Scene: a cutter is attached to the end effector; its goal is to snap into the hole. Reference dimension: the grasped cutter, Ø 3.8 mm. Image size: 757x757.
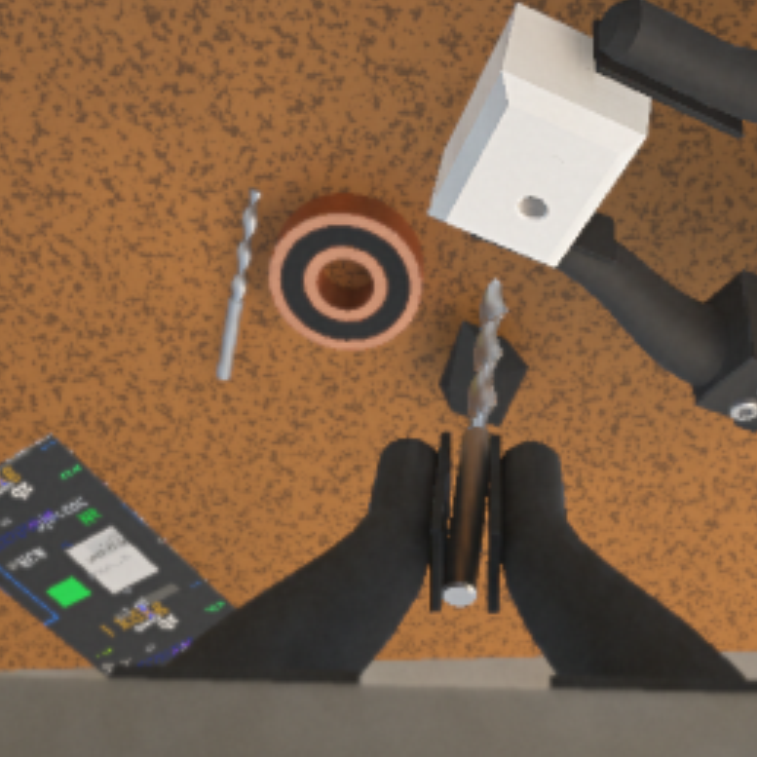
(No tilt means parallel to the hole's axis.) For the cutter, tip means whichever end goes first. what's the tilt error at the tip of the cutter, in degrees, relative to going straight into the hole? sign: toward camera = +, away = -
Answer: -14°

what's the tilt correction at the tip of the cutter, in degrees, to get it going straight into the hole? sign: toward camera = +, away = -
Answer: +14°

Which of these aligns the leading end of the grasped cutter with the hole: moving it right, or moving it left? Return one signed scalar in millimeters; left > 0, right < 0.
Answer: -2.7

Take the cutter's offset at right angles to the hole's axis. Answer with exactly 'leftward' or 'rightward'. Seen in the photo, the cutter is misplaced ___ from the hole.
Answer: leftward

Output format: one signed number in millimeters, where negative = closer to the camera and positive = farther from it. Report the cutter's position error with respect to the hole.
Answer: 3.9

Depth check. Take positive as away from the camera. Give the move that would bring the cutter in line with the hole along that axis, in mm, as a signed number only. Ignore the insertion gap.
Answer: -3.9

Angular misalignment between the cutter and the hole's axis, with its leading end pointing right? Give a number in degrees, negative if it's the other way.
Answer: -3

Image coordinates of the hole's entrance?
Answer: (531, 209)

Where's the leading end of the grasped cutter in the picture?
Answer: (495, 290)

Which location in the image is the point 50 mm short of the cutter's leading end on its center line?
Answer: (463, 556)

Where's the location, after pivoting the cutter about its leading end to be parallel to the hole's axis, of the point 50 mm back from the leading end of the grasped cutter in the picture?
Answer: (428, 613)

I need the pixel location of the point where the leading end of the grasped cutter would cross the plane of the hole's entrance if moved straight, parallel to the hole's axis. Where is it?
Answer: (509, 224)
